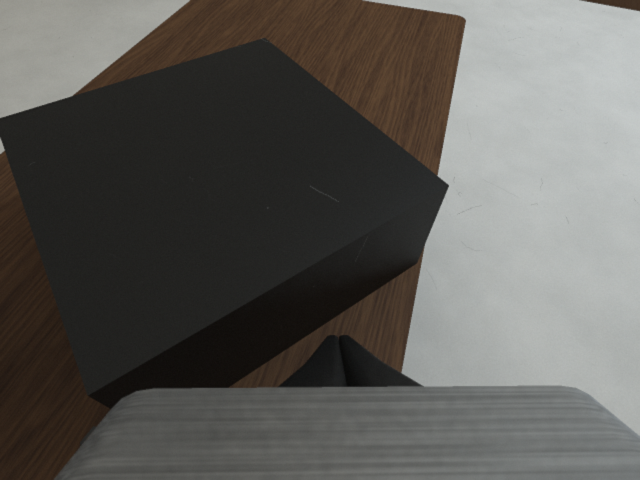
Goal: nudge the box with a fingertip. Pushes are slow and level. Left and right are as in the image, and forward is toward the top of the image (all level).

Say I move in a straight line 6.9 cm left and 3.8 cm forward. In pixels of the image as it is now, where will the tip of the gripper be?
(169, 260)

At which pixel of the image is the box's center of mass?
(221, 196)

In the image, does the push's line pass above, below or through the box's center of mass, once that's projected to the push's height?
Below it

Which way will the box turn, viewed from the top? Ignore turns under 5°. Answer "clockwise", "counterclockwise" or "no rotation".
clockwise

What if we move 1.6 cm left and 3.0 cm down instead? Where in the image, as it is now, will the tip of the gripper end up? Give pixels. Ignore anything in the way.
(294, 376)

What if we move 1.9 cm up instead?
(341, 328)

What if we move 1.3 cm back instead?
(339, 389)
